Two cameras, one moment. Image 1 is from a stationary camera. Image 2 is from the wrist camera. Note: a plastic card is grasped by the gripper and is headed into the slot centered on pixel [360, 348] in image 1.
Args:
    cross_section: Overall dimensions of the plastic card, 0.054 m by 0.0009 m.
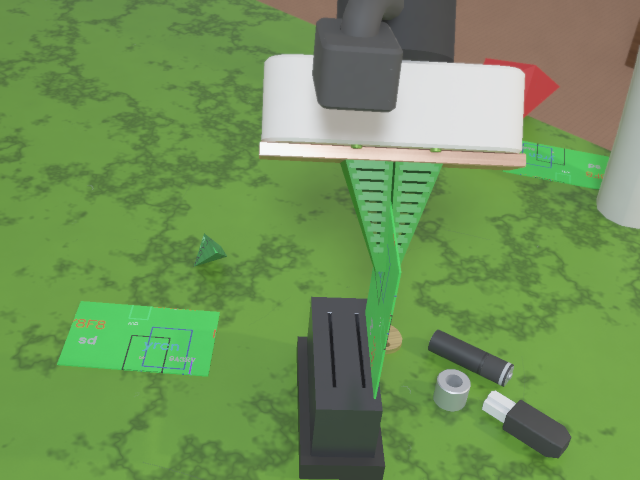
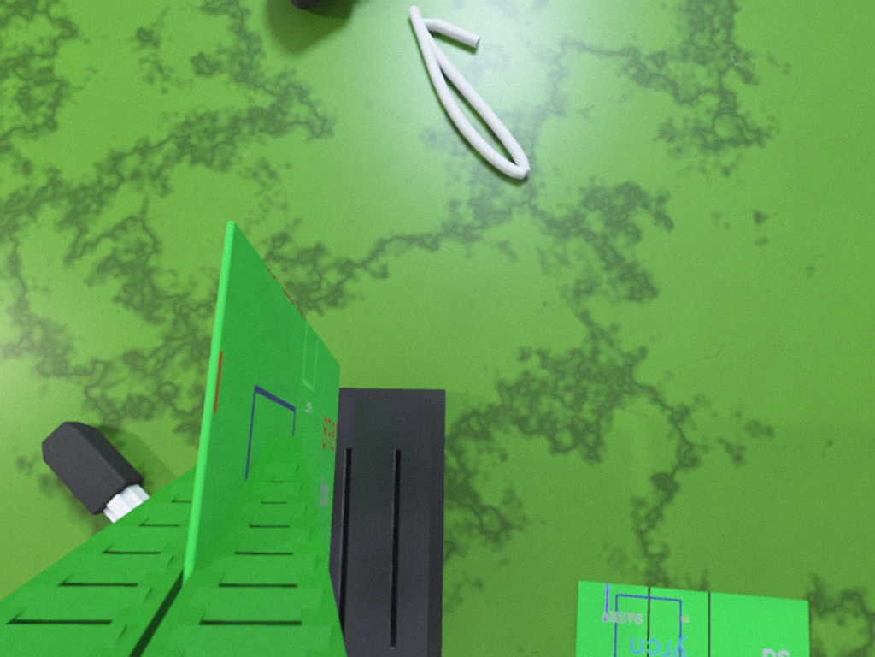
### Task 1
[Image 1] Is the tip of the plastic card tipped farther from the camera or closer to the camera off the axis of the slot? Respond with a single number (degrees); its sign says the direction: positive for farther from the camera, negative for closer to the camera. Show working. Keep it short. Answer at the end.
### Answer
Tip at (370, 353)
50 mm back along its center line: (383, 284)
If it were straight, that would be at (382, 275)
The difference has a component of 7.7 px closer to the camera
At about 1.4 px/mm, that's 7.7 / 1.4 = 5.5 mm
Its back end leans asin(5.5 / 50) = 6° that way, so its tip points farther from the camera
So: 6

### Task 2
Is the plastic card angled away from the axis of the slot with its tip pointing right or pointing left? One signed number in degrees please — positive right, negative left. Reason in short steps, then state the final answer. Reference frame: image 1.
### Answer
Tip at (370, 353)
50 mm back along its center line: (383, 284)
If it were straight, that would be at (382, 275)
The difference has a component of 1.5 px right
At about 2.21 px/mm, that's 1.5 / 2.21 = 0.7 mm
Its back end leans asin(0.7 / 50) = 1° that way, so its tip points left
So: -1

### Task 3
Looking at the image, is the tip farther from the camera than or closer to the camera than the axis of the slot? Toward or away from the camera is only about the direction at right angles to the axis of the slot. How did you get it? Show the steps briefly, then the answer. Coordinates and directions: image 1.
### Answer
Image 1: tip at (370, 353), slot at (360, 348)
Image 2: tip at (332, 466), slot at (344, 545)
Let g be the gap along the axis, d the offset away from image 1's camera, and s the offset to the right in image 1
s ≈ 5.4 mm
In image 1 it looks -1.7 mm out along the axis: 0.72 g + 0.7 d - 0.01 s = -1.7
In image 2 it looks -13.8 mm out along the axis: 0.26 g + 0.89 d + 0.36 s = -13.8
Solving: g = 20.8 mm, d = -23.8 mm
So: Closer
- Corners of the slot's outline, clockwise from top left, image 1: (355, 314), (358, 314), (365, 386), (362, 386)
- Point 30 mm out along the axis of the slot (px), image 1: (366, 306)
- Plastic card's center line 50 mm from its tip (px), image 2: (285, 460)
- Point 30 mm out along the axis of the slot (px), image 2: (324, 575)
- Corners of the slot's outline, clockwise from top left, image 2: (345, 452), (351, 452), (343, 644), (337, 644)
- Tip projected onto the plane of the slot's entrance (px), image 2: (344, 460)
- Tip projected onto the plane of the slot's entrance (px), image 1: (365, 382)
